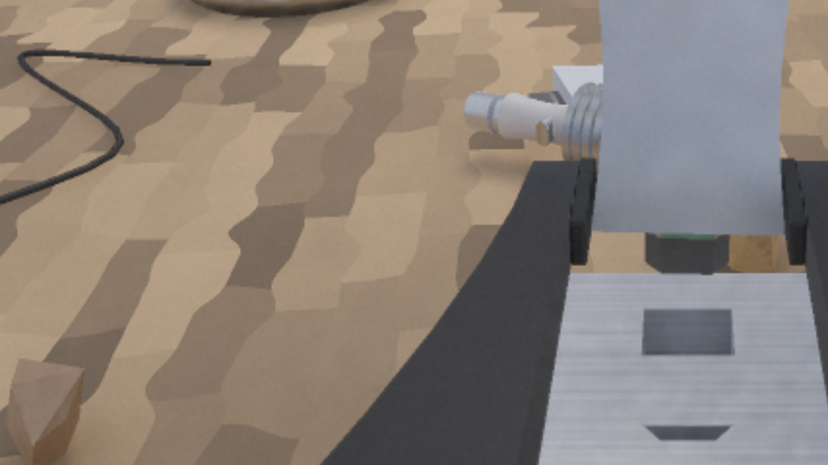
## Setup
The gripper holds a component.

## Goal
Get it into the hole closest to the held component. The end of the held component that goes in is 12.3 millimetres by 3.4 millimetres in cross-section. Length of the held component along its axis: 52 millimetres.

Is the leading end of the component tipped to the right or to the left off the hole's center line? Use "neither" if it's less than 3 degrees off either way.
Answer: neither
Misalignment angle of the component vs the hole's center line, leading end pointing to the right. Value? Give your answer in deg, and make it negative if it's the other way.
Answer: -1
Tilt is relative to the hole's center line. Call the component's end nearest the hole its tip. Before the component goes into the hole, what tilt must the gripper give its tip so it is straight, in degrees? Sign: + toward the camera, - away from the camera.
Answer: -2°
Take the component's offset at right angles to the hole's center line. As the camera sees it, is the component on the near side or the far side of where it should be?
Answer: the far side
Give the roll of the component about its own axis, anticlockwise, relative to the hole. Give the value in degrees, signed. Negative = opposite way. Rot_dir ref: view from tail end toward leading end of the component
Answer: 0
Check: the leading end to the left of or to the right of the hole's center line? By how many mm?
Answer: 0.2 mm left
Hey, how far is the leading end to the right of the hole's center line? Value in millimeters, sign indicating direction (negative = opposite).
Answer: -0.2
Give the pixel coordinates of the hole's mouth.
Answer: [687, 432]
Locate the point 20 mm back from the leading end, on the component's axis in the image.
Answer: [689, 140]
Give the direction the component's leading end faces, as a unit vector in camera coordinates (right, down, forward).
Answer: [-0.02, 0.93, 0.37]
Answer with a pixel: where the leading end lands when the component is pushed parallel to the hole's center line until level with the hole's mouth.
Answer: [686, 421]
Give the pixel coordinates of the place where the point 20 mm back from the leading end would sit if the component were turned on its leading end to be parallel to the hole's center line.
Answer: [686, 141]
